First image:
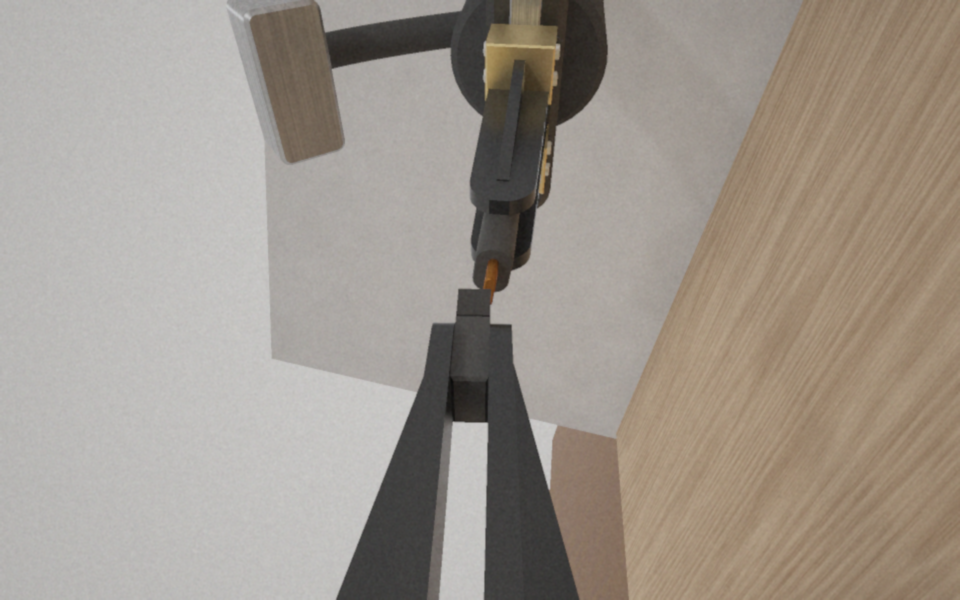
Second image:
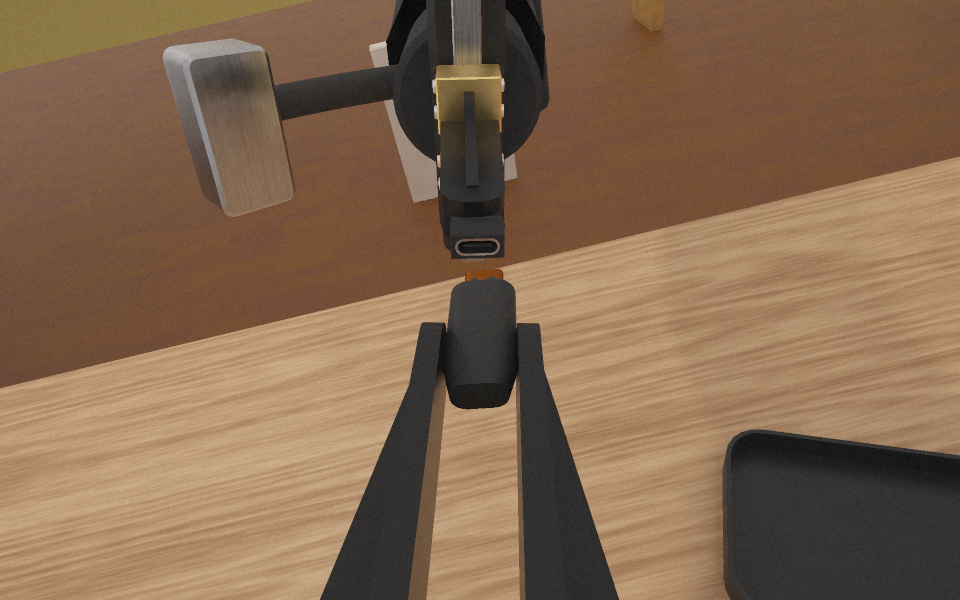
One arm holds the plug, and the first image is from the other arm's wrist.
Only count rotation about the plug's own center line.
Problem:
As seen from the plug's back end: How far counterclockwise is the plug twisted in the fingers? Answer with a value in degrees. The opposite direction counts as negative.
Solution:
7
